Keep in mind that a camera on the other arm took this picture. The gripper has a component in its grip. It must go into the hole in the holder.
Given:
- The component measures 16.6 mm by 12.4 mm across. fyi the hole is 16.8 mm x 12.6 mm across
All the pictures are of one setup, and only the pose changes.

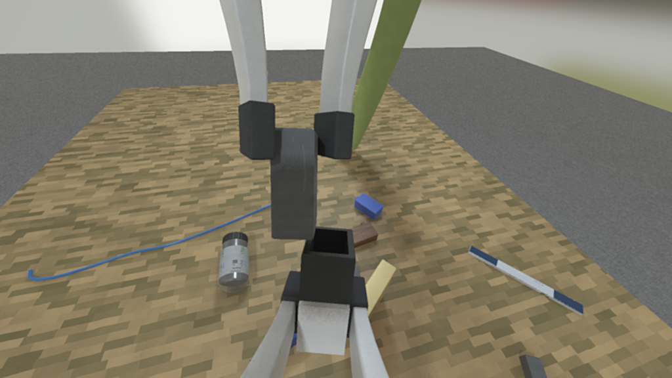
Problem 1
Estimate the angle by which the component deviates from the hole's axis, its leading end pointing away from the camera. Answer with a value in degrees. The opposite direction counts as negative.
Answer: -7.0
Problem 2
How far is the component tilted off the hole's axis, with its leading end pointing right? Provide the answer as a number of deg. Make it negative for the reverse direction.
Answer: 2.9
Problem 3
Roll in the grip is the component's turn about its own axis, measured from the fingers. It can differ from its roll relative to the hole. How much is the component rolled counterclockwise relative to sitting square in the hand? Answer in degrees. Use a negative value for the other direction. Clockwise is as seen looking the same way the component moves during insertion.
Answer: -29.3
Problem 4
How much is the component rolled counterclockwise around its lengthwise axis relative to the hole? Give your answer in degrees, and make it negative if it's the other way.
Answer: 2.1

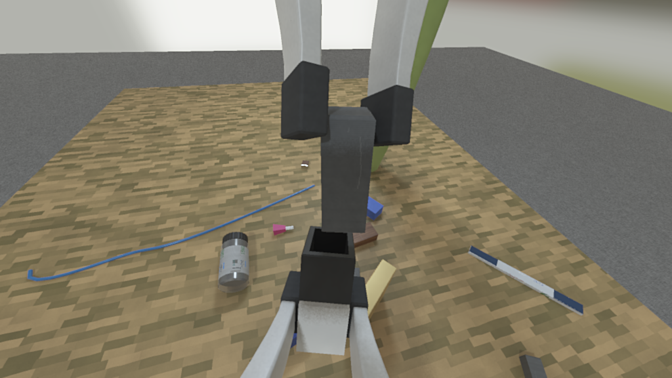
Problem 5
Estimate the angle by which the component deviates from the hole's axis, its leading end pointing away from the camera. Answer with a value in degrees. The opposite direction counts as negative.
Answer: 11.5
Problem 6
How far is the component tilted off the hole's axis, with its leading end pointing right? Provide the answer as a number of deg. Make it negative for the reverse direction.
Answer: 3.3
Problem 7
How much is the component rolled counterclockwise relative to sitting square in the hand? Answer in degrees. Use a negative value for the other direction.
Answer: -27.0
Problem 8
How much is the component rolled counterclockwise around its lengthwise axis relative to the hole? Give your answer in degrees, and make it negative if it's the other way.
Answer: -0.4

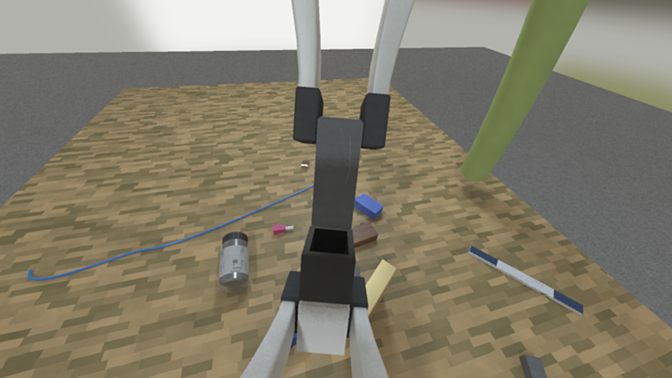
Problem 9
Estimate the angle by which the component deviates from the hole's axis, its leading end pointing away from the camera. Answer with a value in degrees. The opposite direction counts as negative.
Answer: 0.0
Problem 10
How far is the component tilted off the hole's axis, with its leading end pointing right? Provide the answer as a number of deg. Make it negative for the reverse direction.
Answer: 0.0
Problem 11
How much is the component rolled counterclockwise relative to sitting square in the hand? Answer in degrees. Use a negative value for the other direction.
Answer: 0.0
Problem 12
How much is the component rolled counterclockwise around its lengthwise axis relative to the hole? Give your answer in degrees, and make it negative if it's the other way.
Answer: 0.0

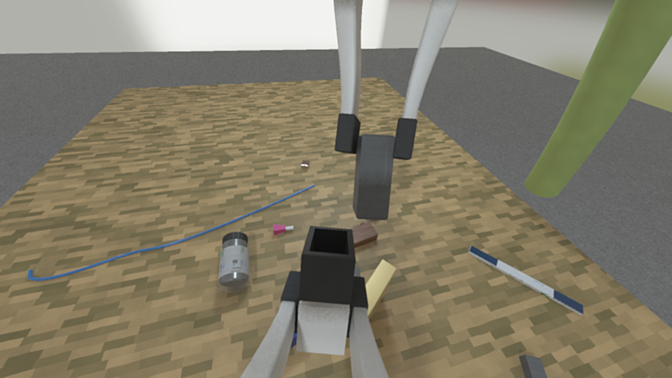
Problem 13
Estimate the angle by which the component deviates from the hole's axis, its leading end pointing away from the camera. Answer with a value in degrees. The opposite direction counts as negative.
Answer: -5.6
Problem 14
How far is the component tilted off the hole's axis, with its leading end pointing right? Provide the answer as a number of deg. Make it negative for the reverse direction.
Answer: 2.5
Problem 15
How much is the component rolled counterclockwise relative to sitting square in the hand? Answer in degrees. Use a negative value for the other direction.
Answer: 14.8
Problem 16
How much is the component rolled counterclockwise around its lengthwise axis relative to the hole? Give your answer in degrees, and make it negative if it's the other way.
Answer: 1.6

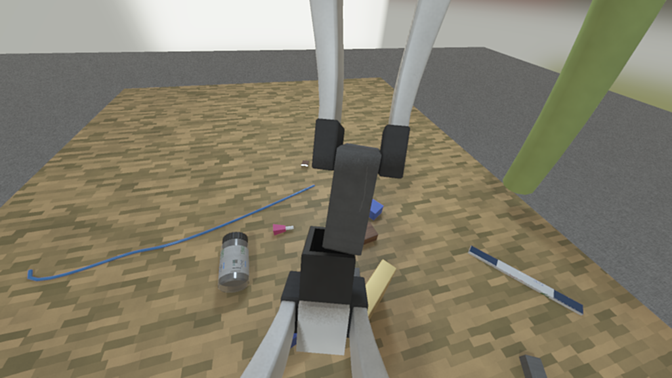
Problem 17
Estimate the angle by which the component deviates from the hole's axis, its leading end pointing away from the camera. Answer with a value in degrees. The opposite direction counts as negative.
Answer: -0.3
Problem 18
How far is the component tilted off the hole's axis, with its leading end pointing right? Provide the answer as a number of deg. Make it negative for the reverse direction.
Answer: -3.5
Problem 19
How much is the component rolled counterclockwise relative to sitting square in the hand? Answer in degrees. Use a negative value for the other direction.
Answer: 0.0
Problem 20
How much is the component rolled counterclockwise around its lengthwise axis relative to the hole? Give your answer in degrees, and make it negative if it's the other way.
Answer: -8.4

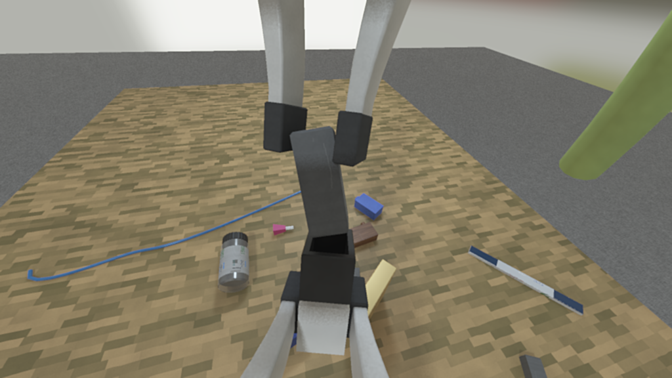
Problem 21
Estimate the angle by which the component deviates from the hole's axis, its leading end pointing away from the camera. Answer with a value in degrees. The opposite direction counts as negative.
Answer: -4.7
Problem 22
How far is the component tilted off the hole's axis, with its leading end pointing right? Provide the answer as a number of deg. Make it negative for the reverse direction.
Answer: 14.3
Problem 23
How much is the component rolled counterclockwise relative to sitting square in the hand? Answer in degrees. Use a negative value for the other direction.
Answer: 17.3
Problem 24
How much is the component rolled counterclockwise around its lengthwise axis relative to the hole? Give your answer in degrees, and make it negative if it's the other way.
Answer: -1.0

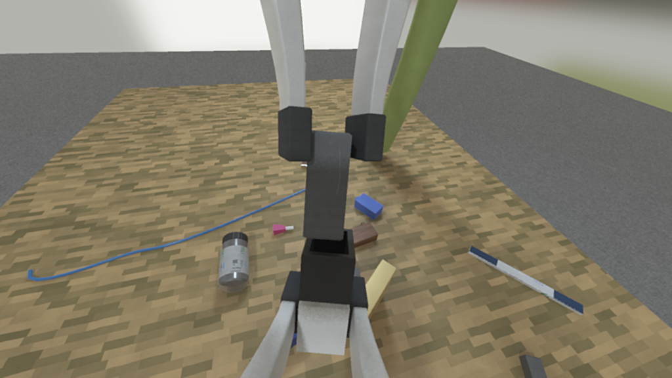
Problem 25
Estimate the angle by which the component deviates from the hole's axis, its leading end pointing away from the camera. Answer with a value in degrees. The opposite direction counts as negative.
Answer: -6.0
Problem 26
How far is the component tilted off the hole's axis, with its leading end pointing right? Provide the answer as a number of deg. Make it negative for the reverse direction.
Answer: 0.5
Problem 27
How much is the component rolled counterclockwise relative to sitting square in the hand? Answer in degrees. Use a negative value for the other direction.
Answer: -22.9
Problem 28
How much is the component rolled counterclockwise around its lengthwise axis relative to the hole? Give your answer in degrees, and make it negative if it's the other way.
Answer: 0.7

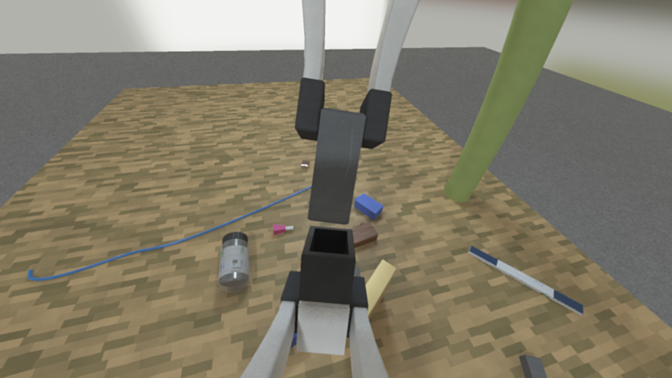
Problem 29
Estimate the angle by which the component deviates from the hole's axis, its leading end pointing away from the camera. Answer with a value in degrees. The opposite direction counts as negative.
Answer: -5.7
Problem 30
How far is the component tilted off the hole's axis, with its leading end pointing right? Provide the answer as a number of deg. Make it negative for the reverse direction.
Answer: -3.2
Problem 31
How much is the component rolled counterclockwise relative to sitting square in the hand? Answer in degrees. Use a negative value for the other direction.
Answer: 0.0
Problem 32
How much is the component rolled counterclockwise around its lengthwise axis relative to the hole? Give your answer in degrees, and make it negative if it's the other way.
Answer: 2.6
